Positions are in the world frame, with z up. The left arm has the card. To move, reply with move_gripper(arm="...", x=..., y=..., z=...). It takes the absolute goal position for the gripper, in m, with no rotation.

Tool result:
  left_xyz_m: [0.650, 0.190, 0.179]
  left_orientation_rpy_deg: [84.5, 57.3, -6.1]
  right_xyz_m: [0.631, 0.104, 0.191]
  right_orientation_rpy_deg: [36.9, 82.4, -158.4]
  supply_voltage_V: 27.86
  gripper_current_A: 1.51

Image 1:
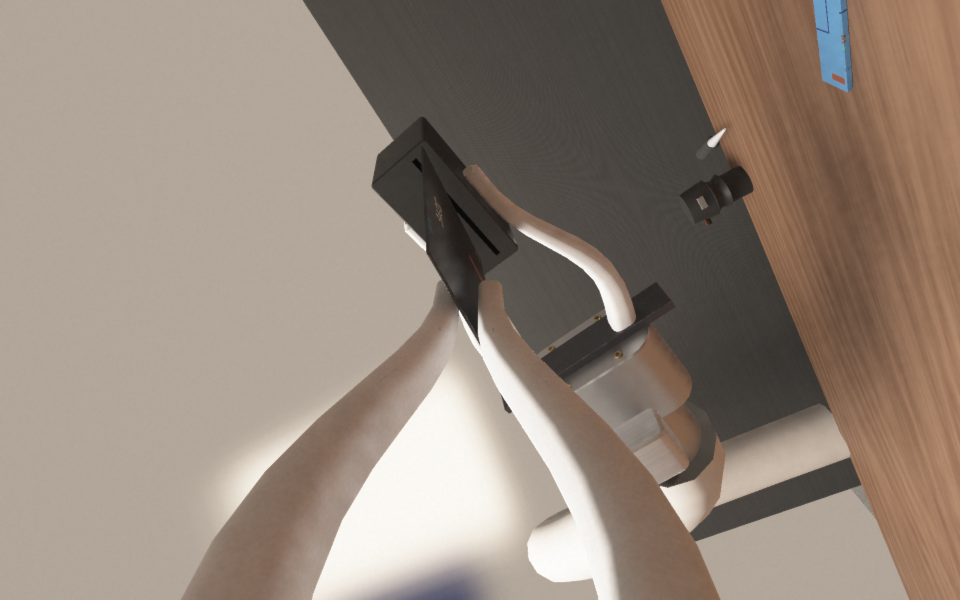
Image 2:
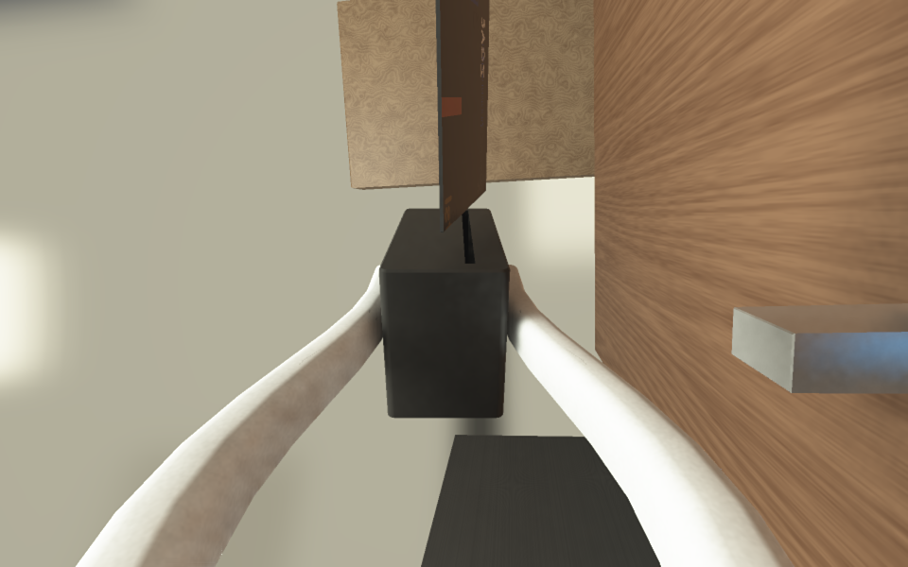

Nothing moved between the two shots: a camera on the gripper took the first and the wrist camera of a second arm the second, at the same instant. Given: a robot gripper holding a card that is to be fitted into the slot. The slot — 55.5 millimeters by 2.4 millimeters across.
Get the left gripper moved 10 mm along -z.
move_gripper(arm="left", x=0.650, y=0.190, z=0.169)
